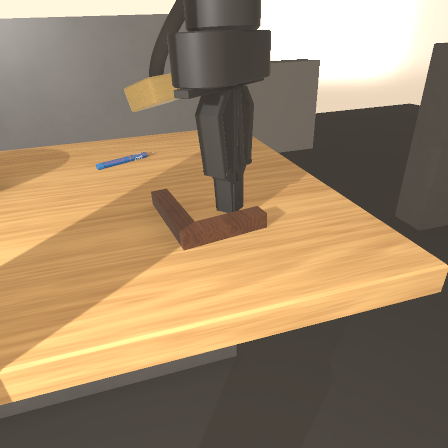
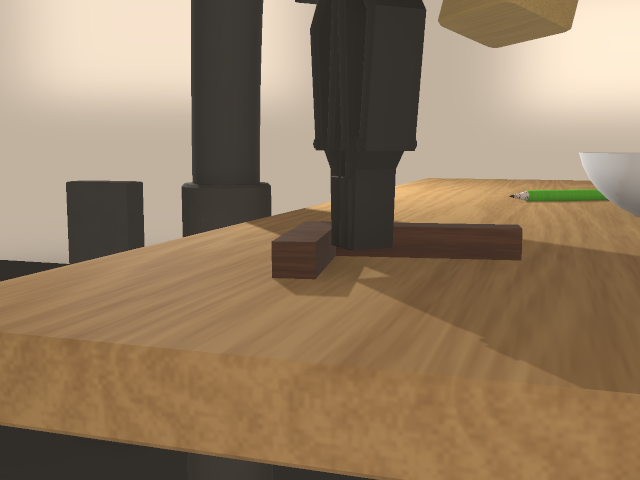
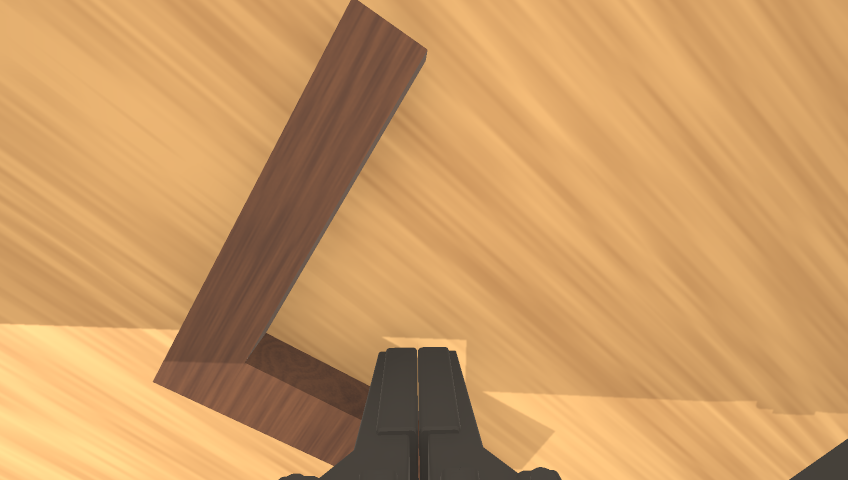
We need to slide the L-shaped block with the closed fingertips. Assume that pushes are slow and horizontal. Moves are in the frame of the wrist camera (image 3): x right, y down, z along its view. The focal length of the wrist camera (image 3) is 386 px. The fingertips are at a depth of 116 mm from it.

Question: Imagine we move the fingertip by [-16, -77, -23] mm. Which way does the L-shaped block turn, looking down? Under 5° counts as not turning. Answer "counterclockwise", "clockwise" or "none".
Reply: counterclockwise
